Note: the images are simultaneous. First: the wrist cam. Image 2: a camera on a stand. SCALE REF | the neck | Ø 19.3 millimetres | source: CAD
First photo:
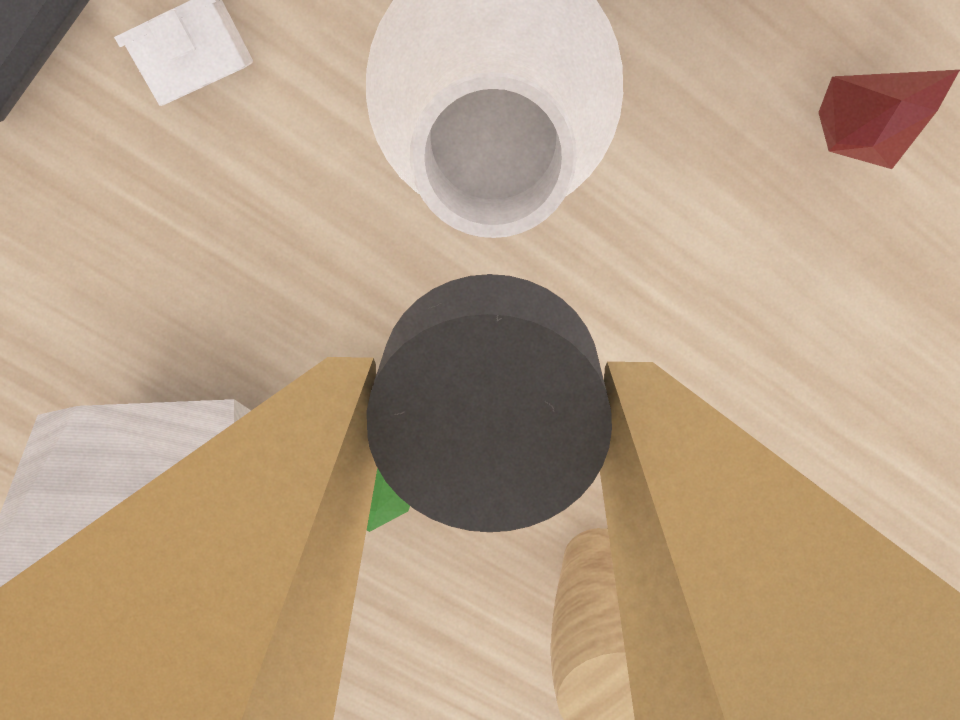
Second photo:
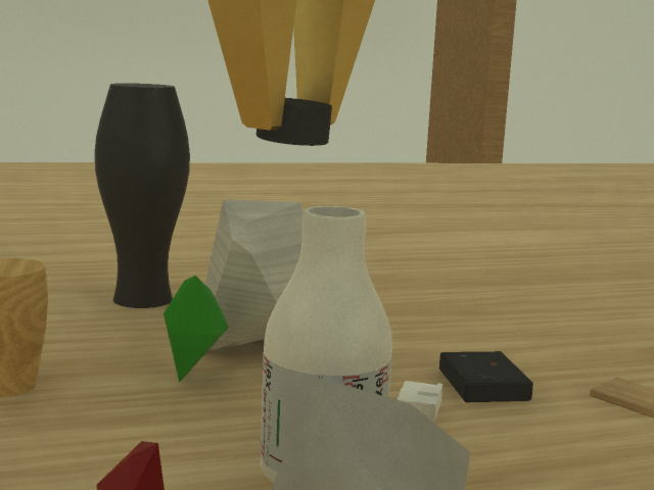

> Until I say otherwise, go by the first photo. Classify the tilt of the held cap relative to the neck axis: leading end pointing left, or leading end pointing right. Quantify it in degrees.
1 deg right
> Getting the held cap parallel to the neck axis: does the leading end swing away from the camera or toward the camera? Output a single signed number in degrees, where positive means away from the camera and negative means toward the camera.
-4
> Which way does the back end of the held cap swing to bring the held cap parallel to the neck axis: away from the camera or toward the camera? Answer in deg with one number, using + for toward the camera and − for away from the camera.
-4
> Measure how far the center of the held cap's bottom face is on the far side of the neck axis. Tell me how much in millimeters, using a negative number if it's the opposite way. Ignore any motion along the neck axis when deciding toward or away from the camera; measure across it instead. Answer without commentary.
17.5
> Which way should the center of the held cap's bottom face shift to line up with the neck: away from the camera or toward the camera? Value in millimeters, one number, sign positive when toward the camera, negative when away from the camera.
17.5
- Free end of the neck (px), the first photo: (493, 159)
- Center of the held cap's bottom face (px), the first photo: (490, 377)
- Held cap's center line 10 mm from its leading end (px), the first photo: (488, 421)
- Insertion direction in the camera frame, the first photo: [0.02, -0.46, 0.89]
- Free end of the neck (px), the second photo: (334, 211)
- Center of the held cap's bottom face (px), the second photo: (292, 139)
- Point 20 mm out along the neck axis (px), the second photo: (337, 146)
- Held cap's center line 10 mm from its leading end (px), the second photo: (295, 107)
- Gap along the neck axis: 20.3 mm
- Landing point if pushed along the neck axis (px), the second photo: (289, 203)
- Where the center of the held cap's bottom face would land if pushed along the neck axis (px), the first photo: (491, 299)
